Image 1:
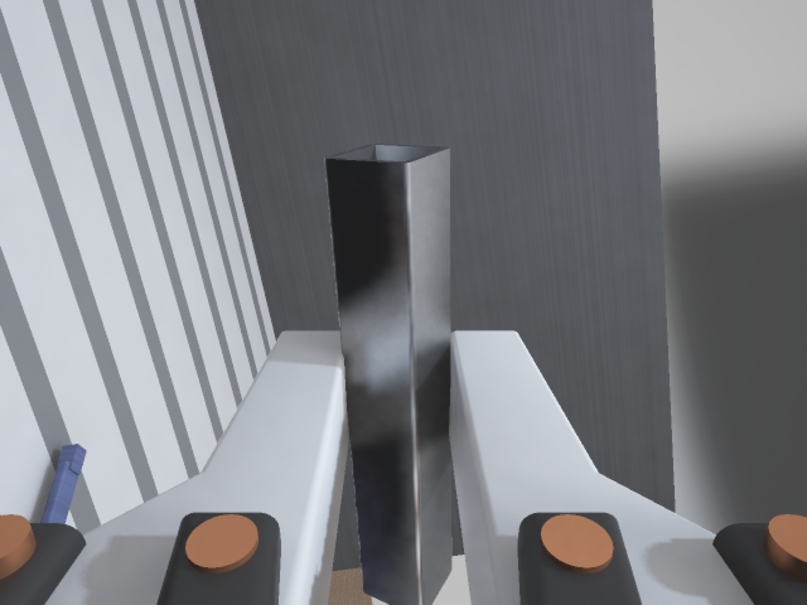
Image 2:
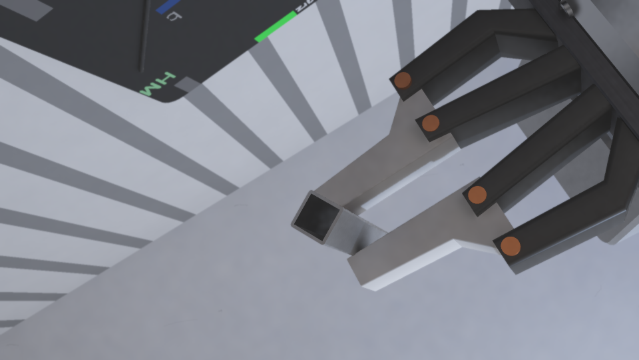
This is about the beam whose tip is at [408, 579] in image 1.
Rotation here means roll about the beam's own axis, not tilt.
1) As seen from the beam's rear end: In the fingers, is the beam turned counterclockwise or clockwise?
Clockwise

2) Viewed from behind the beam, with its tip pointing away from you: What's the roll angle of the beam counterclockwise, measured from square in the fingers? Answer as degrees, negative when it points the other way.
-29

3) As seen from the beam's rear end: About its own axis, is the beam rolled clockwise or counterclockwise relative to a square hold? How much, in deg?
Clockwise, 29°
